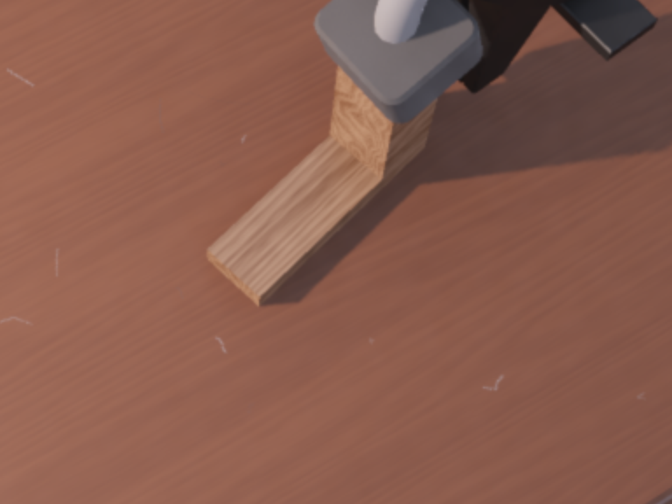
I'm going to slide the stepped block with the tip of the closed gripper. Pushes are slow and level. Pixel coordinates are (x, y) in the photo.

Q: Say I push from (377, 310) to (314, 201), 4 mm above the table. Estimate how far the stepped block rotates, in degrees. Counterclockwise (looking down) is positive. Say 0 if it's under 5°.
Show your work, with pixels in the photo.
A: In the photo, it goes mostly up.
The center of mass is at (358, 138). Projected to the push's height, it's at (355, 163).
The push's line passes left of the center of mass.
Pushing up, left of the center of mass, turns it clockwise.
Answer: -34
